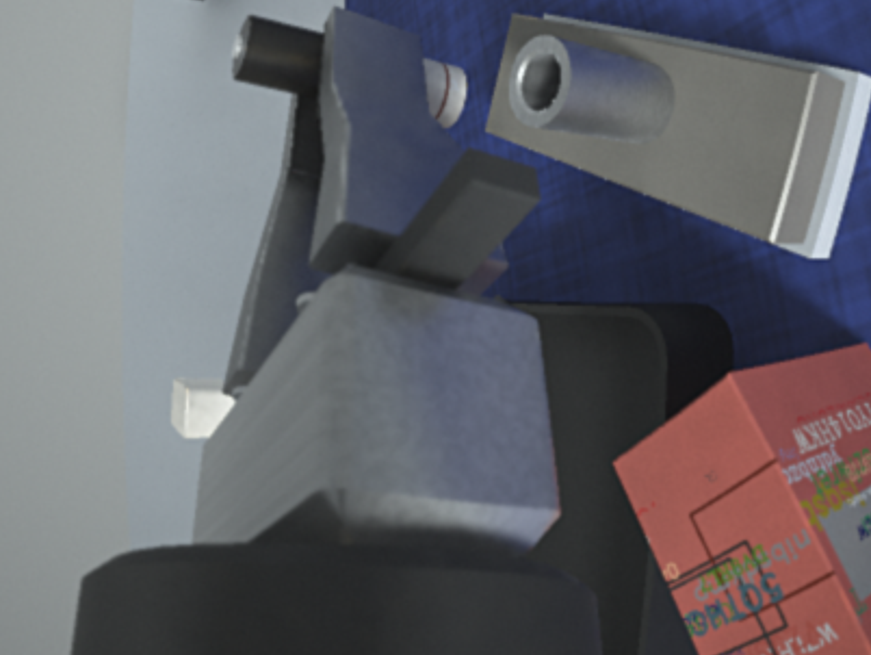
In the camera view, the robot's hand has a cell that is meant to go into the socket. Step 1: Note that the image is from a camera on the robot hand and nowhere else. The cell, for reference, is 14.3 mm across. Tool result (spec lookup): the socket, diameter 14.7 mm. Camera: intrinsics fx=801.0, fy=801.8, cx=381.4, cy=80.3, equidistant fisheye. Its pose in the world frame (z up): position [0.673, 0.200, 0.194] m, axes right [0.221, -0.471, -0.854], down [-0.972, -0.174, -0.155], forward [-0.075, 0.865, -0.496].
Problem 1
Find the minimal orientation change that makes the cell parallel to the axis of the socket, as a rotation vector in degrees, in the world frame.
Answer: [10, -2, 0]

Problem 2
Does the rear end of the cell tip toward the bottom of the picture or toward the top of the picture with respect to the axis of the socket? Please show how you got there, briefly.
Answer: Tip at (452, 98)
50 mm back along its center line: (240, 47)
If it were straight, that would be at (248, 61)
The difference has a component of 12.2 px toward the top of the picture
At about 4.9 px/mm, that's 12.2 / 4.9 = 2.5 mm
Its rear end leans asin(2.5 / 50) = 3° that way, so its tip points toward the bottom of the picture
=> Up

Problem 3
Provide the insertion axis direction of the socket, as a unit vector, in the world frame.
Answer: [0.00, 0.00, -1.00]

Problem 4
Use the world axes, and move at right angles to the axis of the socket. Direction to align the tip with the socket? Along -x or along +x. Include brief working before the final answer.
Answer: Move toward the bottom of the picture ≈ -7.8 mm, along [-1.00, -0.07, 0.00]
Move to the far side ≈ -2.0 mm, along [-0.07, 1.00, 0.00]
x: -7.8 × -1.0 + -2.0 × -0.07 = 7.9 mm
=> +x

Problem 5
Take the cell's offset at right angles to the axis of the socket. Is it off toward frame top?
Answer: No

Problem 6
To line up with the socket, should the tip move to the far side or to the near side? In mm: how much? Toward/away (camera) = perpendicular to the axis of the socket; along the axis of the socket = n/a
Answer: 2.0 mm to the near side

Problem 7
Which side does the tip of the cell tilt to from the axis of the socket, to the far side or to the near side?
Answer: Near side

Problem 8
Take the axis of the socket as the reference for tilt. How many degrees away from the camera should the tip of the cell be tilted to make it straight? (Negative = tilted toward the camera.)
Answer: 10°

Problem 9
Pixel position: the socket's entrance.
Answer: (538, 80)

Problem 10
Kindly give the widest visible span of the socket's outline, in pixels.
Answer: 60

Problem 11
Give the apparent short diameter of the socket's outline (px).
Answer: 39

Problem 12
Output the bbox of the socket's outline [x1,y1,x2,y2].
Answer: [518, 51, 559, 110]

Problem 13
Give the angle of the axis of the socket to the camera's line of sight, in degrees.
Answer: 49

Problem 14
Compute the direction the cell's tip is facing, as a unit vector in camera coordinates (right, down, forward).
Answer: [0.91, 0.22, 0.34]

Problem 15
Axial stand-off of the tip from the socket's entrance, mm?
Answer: 22.8 mm

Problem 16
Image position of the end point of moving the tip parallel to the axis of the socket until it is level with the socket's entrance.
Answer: (527, 111)
